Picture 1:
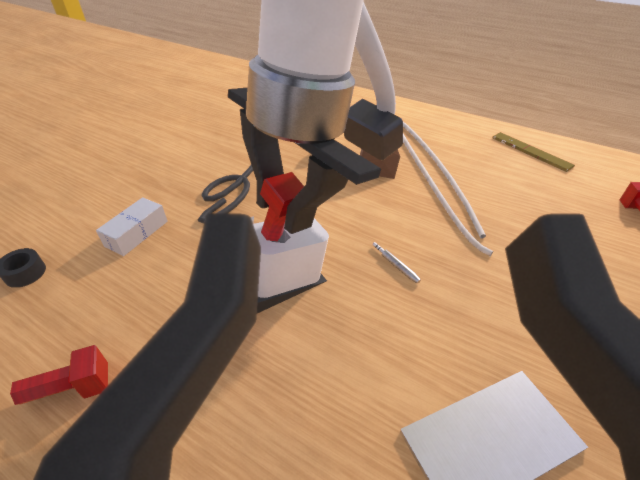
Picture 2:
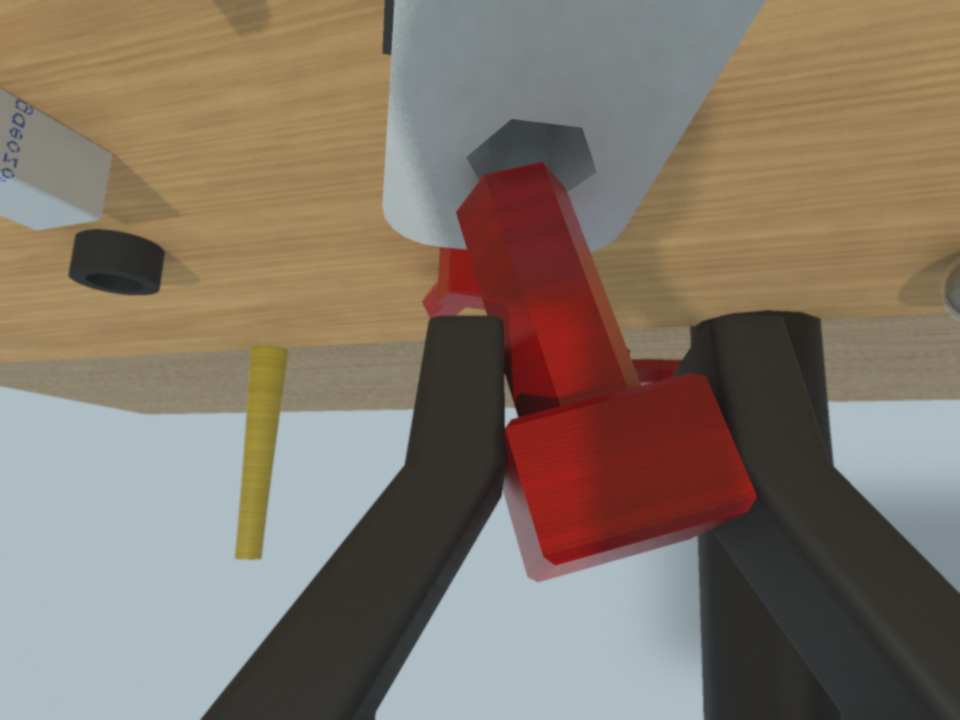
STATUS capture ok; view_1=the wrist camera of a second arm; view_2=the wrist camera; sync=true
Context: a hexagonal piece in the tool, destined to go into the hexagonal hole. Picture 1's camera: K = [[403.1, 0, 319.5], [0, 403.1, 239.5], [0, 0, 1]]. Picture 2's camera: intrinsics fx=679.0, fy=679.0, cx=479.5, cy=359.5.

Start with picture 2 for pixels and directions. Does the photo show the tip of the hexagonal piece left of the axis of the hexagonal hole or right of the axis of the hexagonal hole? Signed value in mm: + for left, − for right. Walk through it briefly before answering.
Tip at (511,199), hexagonal hole at (532,164)
Gap along the axis ≈ 2.2 mm
Pushed straight in, it lands at (510,186)
Its miss has a component of 22.3 px left
Scale that way ≈ 7.46 px/mm
Offset = 22.3 / 7.46 = 3.0 mm
=> 3.0

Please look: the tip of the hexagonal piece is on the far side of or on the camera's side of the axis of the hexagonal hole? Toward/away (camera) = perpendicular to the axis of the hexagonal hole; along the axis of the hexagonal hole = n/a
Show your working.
Picture 2: tip at (511,199), hexagonal hole at (532,164)
Picture 1: tip at (271,233), hexagonal hole at (278,235)
Let g be the gap along the axis, d the offset away from picture 2's camera, and s the offset to the right in picture 2
s ≈ -3.0 mm
In picture 2 it looks 4.4 mm out along the axis: 0.77 g + 0.64 d + 0.01 s = 4.4
In picture 1 it looks 1.1 mm out along the axis: 0.79 g - 0.43 d - 0.43 s = 1.1
Solving: g = 2.1 mm, d = 4.4 mm
=> far side

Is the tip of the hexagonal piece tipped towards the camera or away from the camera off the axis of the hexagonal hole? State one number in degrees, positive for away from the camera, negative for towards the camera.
-3

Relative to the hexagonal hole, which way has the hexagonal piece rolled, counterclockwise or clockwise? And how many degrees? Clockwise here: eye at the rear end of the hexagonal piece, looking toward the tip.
10° counterclockwise

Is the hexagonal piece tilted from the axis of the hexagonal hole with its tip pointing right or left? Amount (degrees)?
15° left

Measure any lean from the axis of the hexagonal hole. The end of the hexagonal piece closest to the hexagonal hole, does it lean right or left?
It leans left.
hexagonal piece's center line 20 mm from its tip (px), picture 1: (278,215)
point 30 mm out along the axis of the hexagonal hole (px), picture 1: (283,200)
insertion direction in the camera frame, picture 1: [-0.16, 0.78, 0.60]
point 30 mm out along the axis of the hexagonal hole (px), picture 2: (540,375)
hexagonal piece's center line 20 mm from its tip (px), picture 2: (555,328)
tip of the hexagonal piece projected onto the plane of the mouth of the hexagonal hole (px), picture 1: (271,235)

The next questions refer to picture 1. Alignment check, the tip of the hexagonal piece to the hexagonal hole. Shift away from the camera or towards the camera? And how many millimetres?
0.9 mm away
